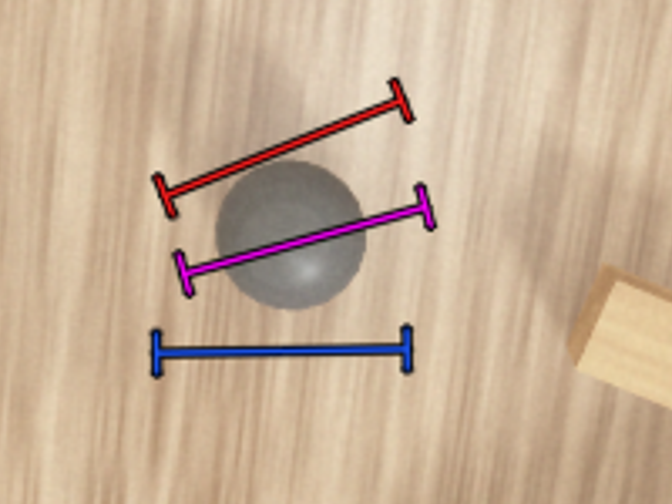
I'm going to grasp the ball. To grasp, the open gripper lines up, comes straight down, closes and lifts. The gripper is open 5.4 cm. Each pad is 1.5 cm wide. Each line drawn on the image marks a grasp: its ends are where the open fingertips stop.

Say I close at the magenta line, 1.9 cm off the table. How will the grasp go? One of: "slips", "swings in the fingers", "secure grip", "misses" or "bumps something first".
secure grip
